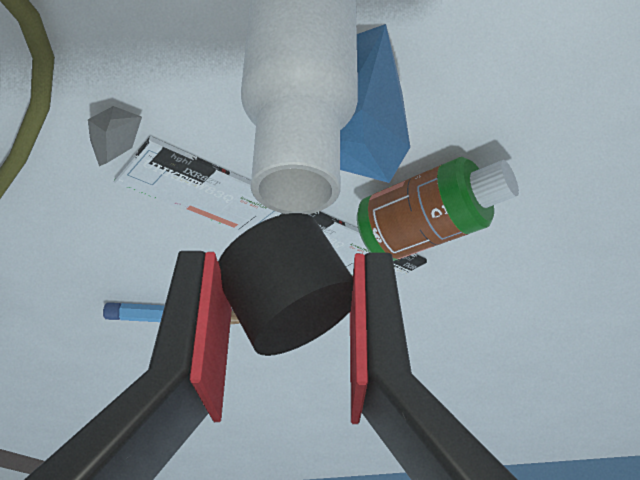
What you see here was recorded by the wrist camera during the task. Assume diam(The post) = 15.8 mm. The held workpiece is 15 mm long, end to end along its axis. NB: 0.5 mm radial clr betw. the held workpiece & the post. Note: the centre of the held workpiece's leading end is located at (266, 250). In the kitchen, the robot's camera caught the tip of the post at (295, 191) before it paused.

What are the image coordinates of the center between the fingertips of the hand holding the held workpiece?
(288, 282)

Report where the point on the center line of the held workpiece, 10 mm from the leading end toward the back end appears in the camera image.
(293, 295)

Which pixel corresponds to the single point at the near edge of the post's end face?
(297, 163)

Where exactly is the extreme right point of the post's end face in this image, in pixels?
(340, 193)

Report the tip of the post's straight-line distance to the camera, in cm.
11.2 cm

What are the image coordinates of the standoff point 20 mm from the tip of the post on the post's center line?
(291, 293)

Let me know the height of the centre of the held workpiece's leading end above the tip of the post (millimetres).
9

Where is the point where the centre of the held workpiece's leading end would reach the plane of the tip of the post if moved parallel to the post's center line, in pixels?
(269, 210)

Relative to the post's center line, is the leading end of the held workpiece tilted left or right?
Left

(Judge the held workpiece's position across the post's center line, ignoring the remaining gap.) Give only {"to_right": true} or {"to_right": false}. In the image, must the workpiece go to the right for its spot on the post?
{"to_right": true}

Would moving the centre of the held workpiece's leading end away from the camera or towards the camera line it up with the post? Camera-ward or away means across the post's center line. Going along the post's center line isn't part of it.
Towards

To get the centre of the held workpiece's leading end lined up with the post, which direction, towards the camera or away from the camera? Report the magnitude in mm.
7 mm towards
